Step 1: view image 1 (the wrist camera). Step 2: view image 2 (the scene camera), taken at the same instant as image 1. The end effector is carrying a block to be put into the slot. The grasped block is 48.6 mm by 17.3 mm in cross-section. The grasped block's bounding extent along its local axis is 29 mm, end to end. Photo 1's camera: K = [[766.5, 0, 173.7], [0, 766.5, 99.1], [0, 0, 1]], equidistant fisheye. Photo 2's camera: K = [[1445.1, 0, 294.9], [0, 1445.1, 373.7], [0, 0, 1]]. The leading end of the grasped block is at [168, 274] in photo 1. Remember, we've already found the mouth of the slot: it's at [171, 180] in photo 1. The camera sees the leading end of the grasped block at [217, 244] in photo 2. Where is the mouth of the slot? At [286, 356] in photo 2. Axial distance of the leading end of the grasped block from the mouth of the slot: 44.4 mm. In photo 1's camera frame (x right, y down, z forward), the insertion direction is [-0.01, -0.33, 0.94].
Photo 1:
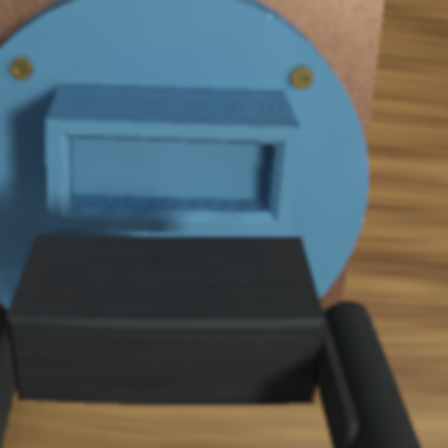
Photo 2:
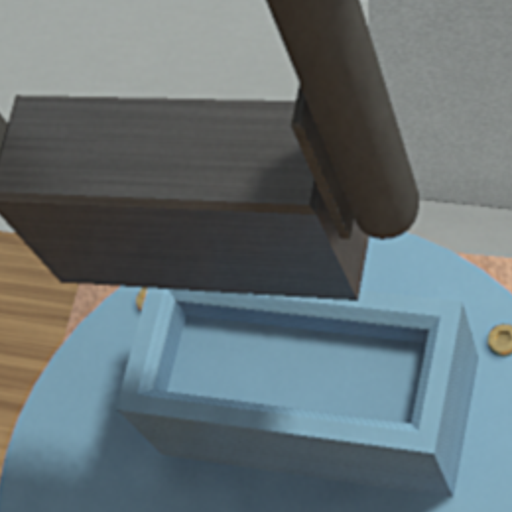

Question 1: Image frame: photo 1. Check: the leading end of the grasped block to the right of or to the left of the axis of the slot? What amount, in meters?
0.0009 m left
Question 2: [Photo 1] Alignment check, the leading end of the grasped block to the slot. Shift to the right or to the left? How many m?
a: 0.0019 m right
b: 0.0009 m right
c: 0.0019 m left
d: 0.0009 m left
b
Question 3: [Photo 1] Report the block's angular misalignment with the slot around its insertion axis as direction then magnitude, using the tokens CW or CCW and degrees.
CCW 2
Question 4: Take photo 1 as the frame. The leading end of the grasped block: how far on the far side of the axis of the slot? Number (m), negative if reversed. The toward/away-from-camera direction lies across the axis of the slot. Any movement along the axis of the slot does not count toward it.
-0.0012
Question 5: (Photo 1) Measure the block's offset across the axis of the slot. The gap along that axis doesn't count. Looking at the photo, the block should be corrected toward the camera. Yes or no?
No
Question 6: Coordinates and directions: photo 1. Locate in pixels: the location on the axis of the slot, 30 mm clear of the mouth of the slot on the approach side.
[172, 242]
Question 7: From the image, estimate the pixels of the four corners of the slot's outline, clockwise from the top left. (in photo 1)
[68, 141], [276, 148], [270, 215], [69, 209]
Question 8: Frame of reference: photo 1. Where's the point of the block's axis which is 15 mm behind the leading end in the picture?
[166, 318]
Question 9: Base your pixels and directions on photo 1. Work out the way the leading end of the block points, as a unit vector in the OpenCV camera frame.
[0.01, -0.31, 0.95]
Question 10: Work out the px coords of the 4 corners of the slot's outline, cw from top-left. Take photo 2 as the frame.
[172, 296], [427, 325], [409, 420], [149, 385]
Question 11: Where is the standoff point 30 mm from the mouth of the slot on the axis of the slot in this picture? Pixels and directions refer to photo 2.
[245, 289]
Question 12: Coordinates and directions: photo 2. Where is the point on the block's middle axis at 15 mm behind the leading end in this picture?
[187, 197]
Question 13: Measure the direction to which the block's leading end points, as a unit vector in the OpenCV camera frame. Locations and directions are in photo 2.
[0.24, 0.38, 0.89]
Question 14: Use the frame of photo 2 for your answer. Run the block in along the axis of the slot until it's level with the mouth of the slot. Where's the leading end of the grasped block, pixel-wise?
[282, 349]
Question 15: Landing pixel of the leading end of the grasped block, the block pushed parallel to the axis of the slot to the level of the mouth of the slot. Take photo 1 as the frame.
[167, 175]
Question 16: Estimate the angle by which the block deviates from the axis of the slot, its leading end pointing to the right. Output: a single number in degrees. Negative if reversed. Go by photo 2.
1
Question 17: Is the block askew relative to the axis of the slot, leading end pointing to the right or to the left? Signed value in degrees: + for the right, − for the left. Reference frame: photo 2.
1
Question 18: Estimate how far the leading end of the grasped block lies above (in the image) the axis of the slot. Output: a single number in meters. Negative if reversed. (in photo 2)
0.0014
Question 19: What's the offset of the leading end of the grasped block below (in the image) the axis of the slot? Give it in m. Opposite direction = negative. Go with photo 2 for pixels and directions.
-0.0014
